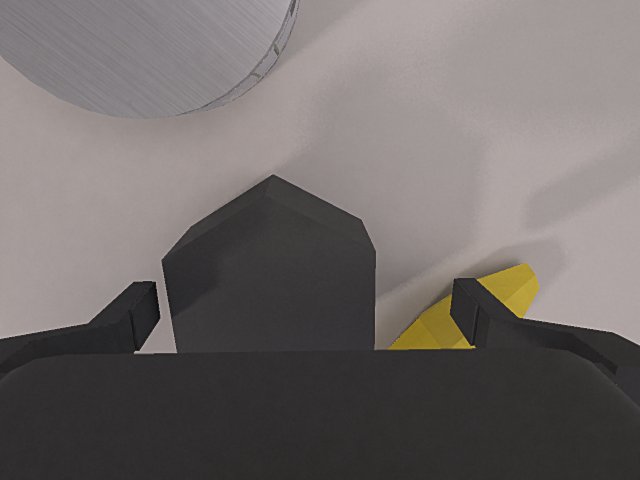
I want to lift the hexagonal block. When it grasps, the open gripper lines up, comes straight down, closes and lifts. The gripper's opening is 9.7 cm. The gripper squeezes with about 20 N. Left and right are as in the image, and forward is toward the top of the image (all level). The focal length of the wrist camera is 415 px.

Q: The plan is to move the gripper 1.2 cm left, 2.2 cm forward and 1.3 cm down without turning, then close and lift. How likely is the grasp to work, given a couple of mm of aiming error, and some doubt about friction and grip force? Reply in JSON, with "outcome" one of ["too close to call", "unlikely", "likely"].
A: {"outcome": "too close to call"}

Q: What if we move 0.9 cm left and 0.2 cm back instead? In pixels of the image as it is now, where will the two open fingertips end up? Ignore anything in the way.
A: [131, 305] and [424, 301]

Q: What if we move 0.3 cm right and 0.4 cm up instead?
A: [162, 305] and [463, 302]

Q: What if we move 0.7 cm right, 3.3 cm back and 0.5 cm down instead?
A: [194, 373] and [456, 369]
